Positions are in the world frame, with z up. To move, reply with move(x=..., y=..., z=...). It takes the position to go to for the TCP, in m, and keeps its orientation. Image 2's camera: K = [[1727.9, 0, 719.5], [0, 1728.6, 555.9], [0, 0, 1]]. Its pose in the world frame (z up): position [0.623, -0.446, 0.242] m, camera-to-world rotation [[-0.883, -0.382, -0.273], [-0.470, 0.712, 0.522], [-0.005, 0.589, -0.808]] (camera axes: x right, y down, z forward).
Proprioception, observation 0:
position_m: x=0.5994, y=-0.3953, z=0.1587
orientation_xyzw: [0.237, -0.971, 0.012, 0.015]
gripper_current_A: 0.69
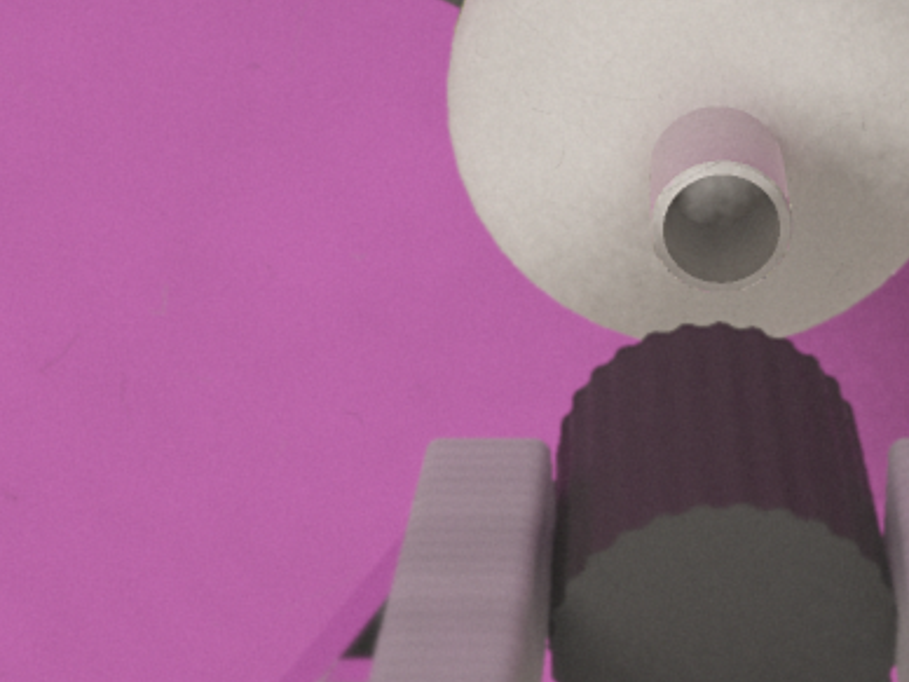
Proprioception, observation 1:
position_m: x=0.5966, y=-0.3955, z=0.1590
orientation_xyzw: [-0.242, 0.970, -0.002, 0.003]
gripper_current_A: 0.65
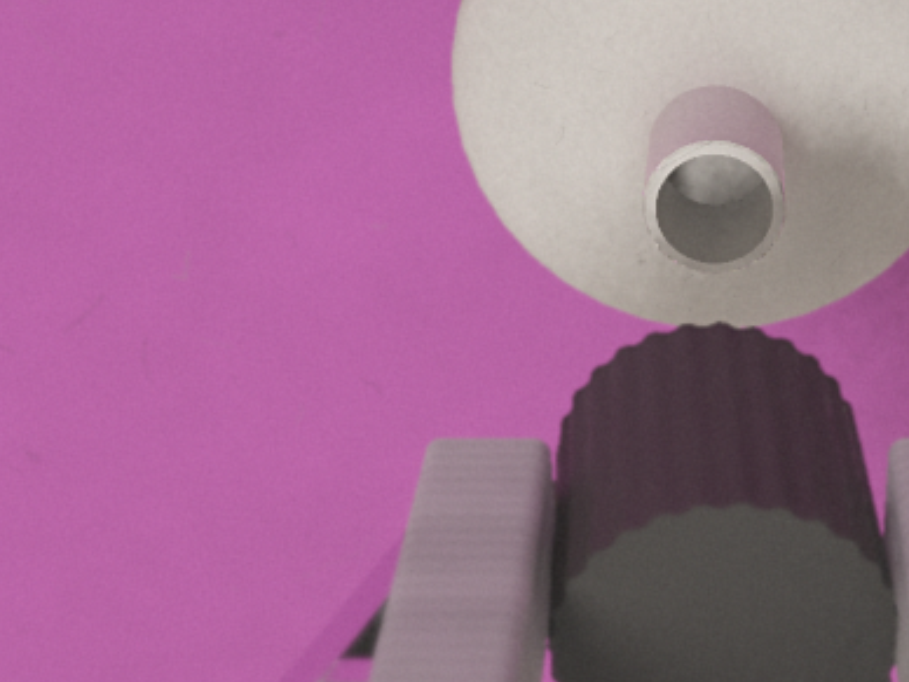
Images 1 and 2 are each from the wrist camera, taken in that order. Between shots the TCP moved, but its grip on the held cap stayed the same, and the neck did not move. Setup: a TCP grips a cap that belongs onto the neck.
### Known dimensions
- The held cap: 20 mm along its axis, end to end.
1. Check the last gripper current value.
0.65 A
